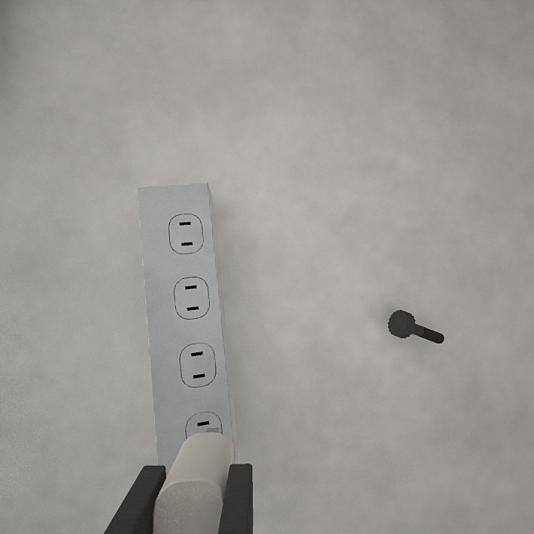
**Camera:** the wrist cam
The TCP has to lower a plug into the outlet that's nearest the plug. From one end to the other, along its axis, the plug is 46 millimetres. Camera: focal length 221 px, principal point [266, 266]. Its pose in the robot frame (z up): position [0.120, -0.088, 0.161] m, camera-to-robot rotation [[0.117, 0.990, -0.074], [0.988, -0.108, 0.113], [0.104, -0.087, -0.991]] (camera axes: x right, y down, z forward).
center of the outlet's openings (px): [204, 435]
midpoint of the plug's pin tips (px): [213, 442]
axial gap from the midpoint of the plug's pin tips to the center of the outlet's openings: 8.8 mm
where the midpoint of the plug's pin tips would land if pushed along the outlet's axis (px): [215, 431]
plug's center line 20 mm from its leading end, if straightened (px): [206, 473]
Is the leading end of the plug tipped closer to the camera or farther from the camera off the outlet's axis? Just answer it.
farther
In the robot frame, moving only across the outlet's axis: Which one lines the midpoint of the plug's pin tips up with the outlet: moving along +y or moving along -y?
-y
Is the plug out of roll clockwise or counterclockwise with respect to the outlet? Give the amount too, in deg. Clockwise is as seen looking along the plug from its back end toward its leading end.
6° clockwise
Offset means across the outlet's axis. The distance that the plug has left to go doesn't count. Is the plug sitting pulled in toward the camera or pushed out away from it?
Pulled in toward the camera, 2.9 mm.
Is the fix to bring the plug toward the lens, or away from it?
Away from the lens, 2.9 mm.
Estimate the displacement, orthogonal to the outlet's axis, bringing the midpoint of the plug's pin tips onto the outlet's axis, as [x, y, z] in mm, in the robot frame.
[0.9, -6.2, 0.0]
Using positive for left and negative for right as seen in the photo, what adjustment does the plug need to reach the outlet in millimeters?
+5.5 mm
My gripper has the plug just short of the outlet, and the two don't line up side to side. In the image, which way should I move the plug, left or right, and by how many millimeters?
Left, 5.5 mm
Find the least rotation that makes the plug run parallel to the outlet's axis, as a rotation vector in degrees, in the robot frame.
[-2, 4, 0]
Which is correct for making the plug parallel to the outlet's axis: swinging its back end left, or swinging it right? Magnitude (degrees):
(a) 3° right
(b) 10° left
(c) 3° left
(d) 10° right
a
